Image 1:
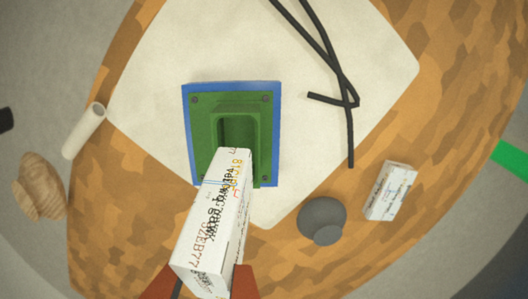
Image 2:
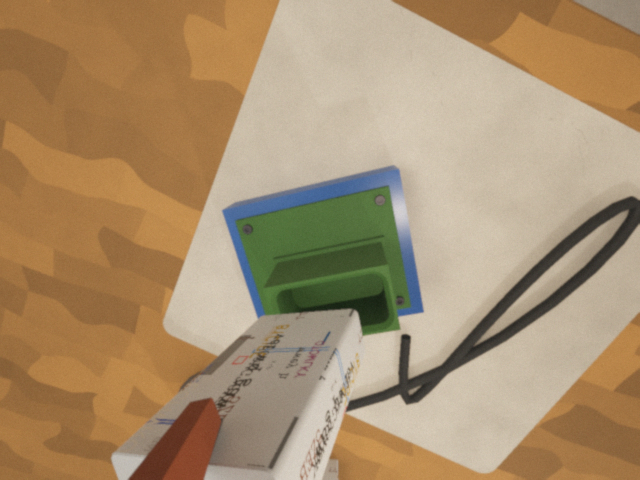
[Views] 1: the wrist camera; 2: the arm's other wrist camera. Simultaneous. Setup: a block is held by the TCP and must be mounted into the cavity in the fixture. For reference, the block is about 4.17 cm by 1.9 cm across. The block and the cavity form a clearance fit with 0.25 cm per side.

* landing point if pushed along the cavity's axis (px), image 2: [314, 315]
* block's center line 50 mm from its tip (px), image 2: [243, 431]

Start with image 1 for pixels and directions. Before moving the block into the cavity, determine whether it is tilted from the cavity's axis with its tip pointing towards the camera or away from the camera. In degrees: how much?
towards, 13°

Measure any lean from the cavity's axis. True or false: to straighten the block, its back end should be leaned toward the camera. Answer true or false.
true
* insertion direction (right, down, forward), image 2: [0.08, -0.30, 0.95]
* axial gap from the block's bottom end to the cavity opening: 14.8 mm

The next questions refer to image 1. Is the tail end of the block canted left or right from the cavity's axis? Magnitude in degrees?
left, 3°

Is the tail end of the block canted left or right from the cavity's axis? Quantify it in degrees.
left, 3°
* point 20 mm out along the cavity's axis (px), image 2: [329, 335]
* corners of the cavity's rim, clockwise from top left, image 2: [272, 293], [381, 273], [391, 324], [287, 341]
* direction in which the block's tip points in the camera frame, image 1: [0.10, -0.56, 0.82]
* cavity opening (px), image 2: [332, 309]
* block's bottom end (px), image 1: [236, 176]

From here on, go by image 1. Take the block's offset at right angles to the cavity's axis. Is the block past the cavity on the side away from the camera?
Yes
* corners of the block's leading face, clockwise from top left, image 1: [216, 146], [251, 148], [253, 200], [225, 198]
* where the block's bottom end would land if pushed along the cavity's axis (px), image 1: [238, 165]
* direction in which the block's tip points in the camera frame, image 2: [0.31, -0.23, 0.92]
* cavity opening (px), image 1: [236, 153]
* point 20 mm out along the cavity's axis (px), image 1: [232, 167]
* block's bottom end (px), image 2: [310, 334]
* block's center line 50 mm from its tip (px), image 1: [215, 250]
